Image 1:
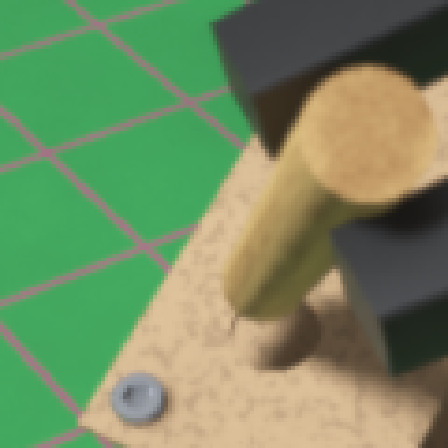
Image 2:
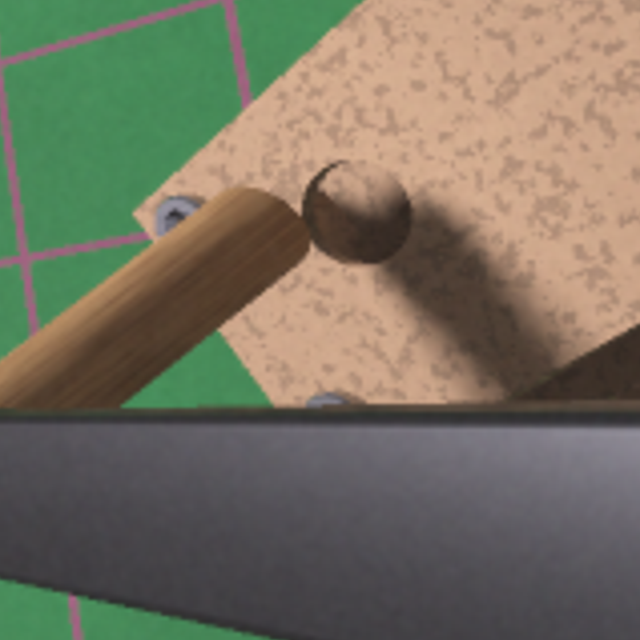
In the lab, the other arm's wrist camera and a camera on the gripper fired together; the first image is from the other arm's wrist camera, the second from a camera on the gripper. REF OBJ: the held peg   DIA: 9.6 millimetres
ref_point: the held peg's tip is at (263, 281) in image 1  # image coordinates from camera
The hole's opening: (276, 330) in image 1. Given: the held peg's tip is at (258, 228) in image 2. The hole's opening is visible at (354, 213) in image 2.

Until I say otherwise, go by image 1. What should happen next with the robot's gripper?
Tilt the held peg's tail end 7.4° to the left and 22.7° further from the camera, pivoting on its leading end. Then guide it straight in.

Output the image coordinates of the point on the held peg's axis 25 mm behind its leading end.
(288, 246)

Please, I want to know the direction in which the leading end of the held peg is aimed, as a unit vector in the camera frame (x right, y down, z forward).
[0.01, 0.09, 1.00]

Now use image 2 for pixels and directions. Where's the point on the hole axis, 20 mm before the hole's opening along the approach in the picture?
(194, 238)

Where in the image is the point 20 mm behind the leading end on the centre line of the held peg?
(121, 334)

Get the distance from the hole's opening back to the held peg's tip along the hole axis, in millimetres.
12.4 mm

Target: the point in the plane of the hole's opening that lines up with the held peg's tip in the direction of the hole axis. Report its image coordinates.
(356, 212)

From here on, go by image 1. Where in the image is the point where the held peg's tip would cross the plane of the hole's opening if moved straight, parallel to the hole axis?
(277, 329)

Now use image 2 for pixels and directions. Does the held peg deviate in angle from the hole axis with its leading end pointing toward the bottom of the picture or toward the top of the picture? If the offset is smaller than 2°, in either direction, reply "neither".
Up

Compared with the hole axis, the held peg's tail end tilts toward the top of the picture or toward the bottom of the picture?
Down
